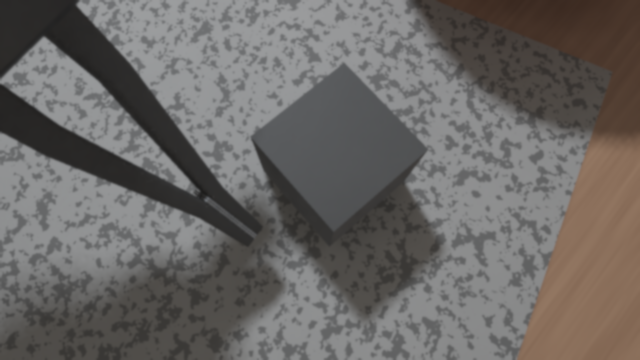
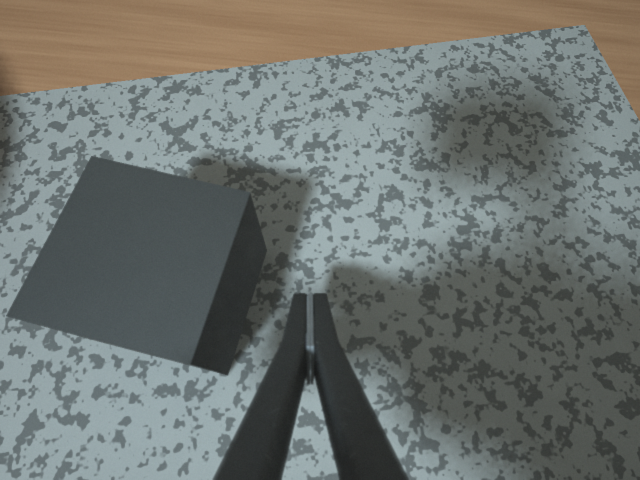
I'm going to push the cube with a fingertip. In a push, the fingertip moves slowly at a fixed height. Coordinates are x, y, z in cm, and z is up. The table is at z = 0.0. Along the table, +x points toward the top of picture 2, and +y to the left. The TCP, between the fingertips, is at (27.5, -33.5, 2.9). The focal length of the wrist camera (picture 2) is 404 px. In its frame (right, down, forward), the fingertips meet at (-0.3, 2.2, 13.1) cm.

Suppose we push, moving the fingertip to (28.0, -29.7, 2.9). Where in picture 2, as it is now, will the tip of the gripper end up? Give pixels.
(191, 296)

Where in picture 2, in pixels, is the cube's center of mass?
(166, 275)

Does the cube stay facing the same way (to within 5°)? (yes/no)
no
